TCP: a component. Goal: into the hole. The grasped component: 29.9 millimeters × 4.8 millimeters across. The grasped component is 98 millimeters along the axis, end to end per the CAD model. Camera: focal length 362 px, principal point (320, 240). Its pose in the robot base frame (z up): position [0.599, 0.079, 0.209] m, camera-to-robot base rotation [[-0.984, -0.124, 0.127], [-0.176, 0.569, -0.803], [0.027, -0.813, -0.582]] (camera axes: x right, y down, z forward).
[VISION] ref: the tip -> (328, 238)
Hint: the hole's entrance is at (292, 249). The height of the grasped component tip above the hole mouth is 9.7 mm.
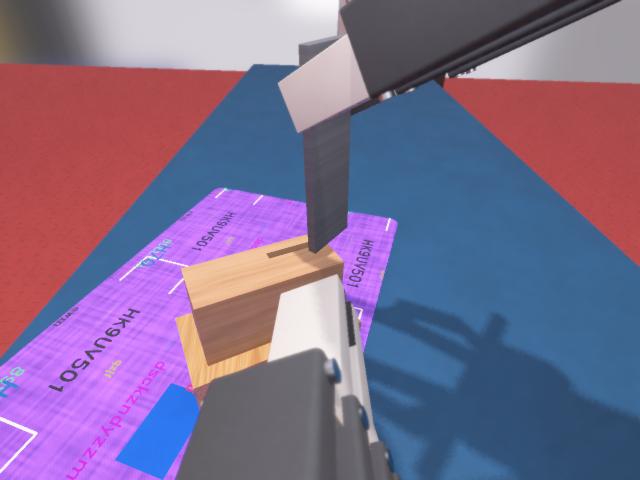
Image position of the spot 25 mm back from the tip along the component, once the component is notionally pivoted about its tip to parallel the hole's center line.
(330, 199)
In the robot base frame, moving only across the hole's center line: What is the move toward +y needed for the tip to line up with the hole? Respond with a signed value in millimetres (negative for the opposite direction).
1
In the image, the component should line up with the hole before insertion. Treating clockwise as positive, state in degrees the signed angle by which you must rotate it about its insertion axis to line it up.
+25.3°
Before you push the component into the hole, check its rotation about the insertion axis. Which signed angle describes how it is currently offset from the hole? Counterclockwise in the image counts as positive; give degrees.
+25.3°
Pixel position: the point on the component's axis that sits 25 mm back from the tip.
(328, 199)
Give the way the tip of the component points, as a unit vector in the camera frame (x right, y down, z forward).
[0.02, 0.80, 0.60]
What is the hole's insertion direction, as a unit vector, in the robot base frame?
[0.00, 0.00, -1.00]
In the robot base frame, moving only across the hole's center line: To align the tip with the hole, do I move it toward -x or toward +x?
+x
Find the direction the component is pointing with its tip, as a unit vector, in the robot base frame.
[-0.04, -0.03, -1.00]
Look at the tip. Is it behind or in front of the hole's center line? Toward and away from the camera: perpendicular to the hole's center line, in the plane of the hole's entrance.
In front
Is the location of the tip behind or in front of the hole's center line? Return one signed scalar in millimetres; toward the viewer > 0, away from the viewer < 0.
3
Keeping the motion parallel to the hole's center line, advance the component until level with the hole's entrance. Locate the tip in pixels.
(327, 252)
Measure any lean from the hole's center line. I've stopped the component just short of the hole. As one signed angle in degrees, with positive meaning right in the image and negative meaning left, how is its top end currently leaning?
-2.7°
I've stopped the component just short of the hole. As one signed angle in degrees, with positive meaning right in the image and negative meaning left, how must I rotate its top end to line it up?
2.7°
